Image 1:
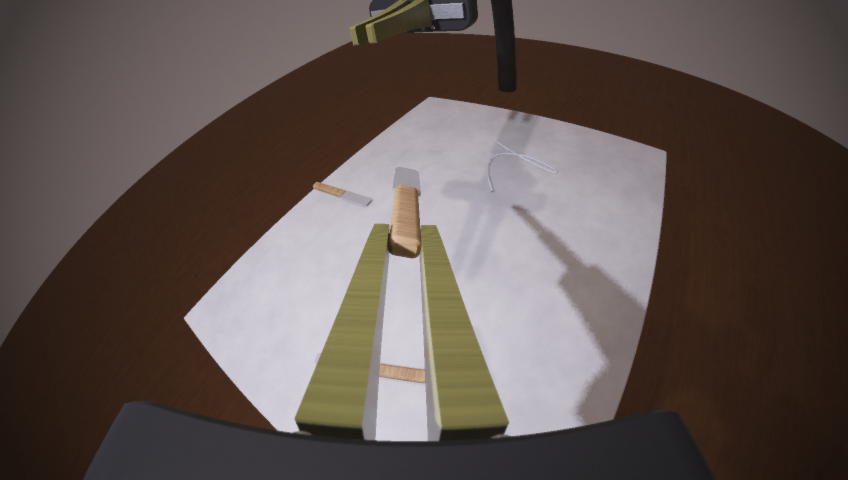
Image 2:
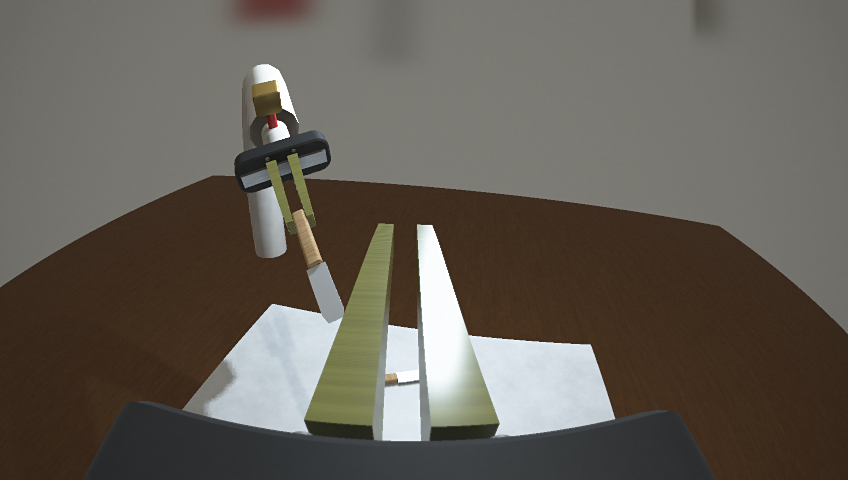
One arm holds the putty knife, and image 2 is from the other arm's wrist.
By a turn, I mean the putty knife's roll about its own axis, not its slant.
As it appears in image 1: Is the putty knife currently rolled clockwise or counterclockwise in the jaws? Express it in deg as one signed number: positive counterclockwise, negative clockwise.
-9

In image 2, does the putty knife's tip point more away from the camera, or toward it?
Toward
